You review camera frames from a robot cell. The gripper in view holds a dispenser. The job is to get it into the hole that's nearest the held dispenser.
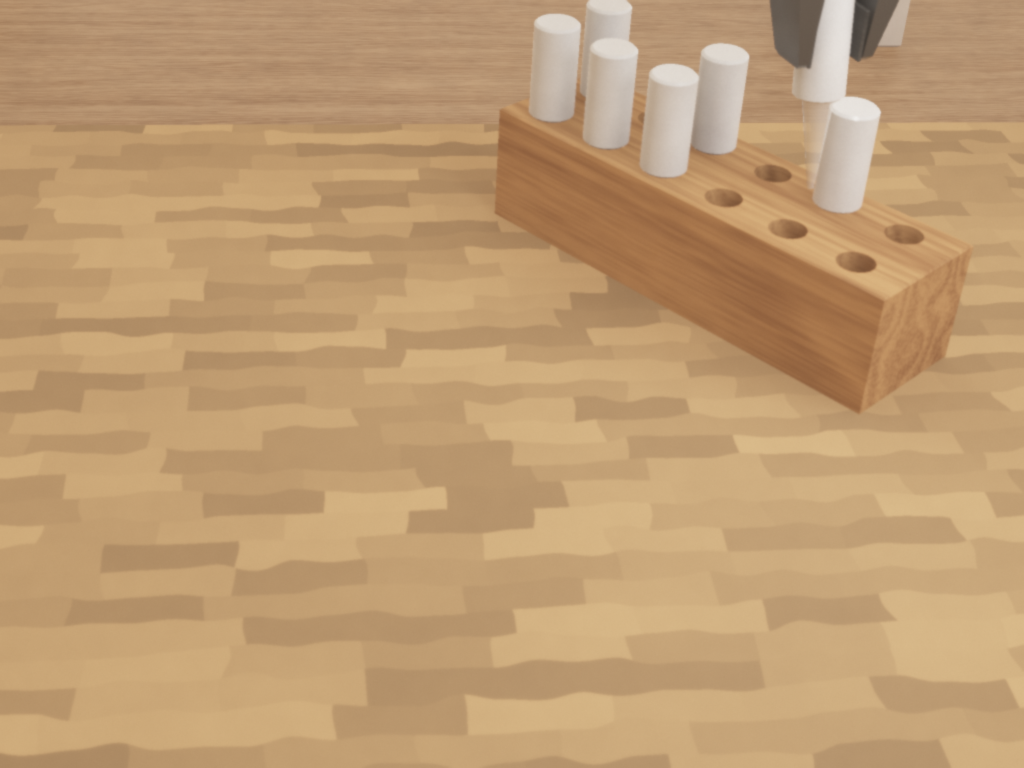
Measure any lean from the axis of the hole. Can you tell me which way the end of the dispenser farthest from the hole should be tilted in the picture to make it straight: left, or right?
Right

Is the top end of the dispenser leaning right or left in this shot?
Left.

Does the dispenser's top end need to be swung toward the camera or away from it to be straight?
The top end needs to be swung toward the camera.

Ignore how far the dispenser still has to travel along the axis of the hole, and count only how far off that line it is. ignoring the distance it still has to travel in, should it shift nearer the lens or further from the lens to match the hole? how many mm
nearer the lens, 4 mm

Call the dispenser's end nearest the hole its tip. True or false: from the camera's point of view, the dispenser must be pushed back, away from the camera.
False

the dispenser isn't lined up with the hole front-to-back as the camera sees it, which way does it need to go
forward, toward the camera

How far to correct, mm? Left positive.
5 mm

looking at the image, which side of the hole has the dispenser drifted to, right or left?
right
